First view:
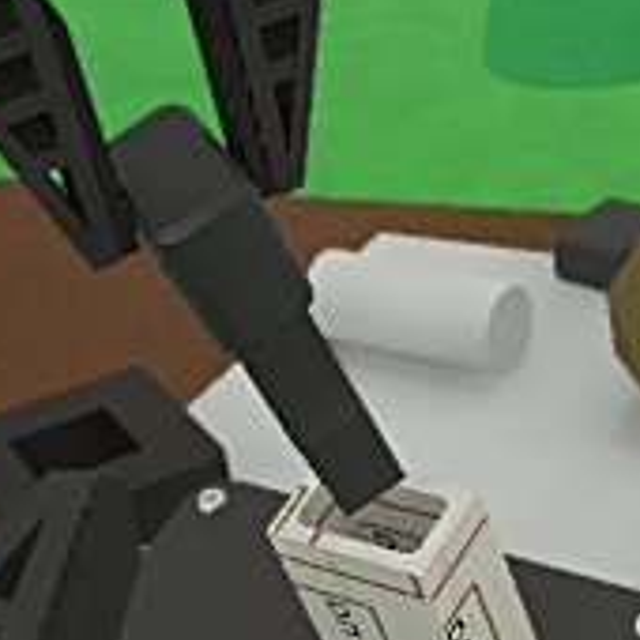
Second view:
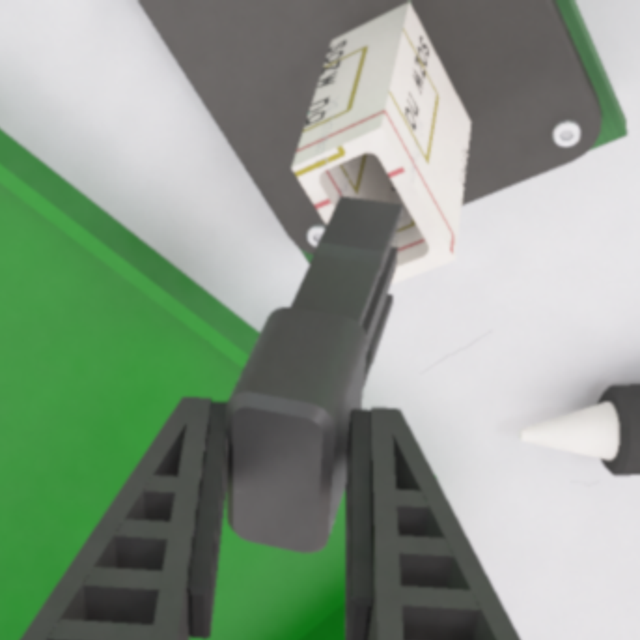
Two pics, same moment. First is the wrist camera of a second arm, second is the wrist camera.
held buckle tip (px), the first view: (349, 461)
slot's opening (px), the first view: (371, 511)
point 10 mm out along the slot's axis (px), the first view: (344, 451)
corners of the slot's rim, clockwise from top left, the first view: (330, 467), (452, 499), (414, 557), (291, 521)
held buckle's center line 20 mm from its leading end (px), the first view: (272, 336)
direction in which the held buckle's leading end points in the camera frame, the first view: [0.34, 0.60, 0.73]
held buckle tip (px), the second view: (367, 251)
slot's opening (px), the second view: (374, 214)
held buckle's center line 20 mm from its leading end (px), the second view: (330, 344)
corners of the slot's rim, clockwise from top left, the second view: (314, 174), (373, 148), (433, 253), (375, 275)
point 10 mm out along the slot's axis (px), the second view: (365, 258)
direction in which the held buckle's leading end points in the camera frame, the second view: [0.29, -0.64, 0.72]
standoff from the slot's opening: 8.4 mm
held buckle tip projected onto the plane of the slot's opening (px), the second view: (374, 215)
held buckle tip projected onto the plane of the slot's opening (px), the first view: (371, 511)
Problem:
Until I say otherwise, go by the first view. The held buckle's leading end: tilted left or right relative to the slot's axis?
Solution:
right
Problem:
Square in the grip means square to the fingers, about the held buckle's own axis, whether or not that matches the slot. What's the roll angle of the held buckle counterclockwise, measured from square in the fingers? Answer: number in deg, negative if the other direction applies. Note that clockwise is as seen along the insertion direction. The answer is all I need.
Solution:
+0.9
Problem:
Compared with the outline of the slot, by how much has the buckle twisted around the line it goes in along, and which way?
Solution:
Clockwise, 31.4°.
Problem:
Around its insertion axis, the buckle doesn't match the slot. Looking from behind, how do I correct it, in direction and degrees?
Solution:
Counter-clockwise by 31.4°
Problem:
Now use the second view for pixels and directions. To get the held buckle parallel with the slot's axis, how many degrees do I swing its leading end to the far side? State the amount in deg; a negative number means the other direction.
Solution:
-1.1
